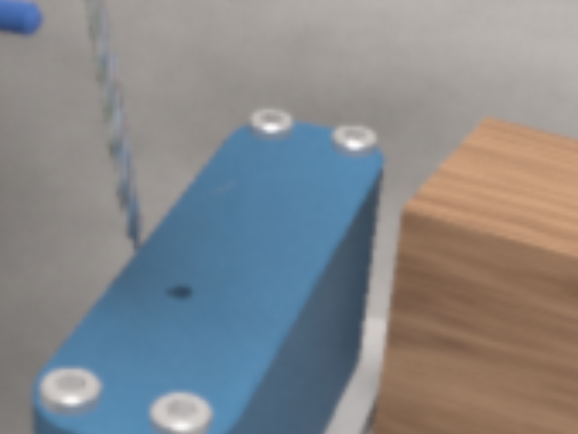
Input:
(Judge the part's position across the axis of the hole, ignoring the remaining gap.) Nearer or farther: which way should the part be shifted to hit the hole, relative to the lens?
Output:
Farther
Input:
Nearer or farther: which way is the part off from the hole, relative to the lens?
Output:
Nearer
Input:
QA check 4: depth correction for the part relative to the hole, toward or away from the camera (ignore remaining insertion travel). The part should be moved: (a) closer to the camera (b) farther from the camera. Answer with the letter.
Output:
b
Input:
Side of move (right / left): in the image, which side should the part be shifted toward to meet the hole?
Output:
Right
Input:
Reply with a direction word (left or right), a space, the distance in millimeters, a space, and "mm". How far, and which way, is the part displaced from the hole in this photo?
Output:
left 5 mm
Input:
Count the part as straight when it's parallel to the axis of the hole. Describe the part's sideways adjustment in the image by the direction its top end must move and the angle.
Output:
Right, 8°
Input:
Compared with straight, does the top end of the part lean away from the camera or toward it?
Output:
toward
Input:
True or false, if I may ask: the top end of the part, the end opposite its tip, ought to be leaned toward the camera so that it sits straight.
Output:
False
